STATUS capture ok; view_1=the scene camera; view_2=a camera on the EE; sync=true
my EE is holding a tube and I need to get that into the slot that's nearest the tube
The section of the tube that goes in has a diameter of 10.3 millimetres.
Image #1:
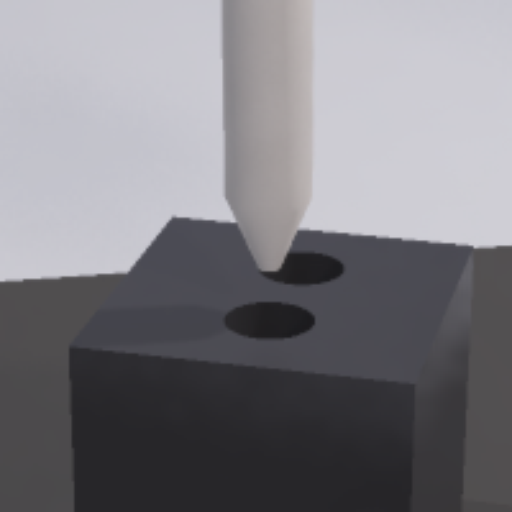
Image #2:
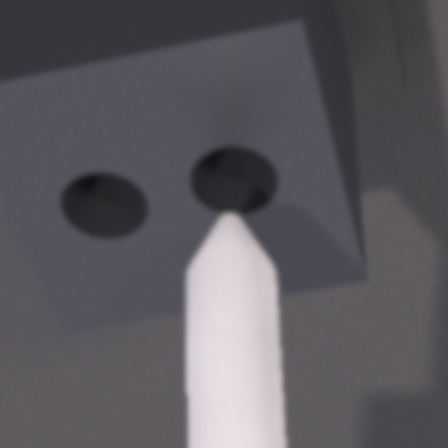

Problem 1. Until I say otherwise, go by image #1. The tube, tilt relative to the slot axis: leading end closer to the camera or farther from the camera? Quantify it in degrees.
1.1° farther
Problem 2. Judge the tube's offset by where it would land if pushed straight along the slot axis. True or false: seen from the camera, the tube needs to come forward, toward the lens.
True
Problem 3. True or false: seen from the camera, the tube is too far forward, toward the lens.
False
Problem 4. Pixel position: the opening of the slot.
[269, 320]
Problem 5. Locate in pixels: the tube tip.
[269, 267]
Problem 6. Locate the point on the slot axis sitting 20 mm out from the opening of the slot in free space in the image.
[270, 162]
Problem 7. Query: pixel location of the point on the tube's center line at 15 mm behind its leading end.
[268, 148]
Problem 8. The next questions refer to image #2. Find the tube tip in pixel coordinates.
[229, 222]
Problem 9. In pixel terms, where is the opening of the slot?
[234, 182]
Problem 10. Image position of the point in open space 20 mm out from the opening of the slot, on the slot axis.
[234, 302]
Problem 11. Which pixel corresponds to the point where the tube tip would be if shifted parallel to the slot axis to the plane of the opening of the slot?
[229, 184]
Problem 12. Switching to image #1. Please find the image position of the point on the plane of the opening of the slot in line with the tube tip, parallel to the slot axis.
[269, 317]
